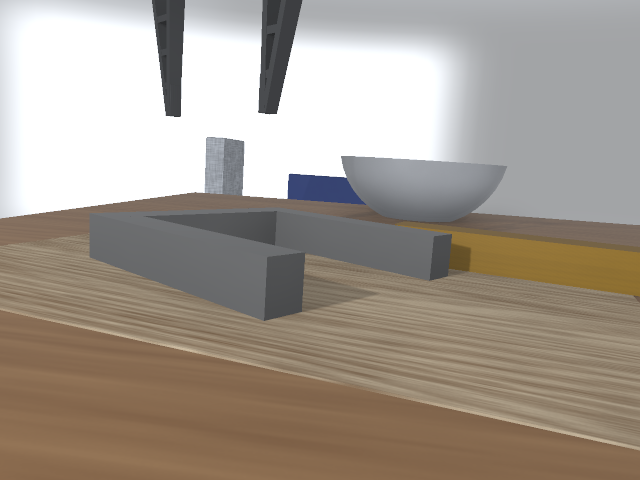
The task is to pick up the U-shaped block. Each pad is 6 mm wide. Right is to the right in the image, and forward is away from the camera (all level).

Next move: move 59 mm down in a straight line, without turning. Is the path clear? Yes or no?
Yes
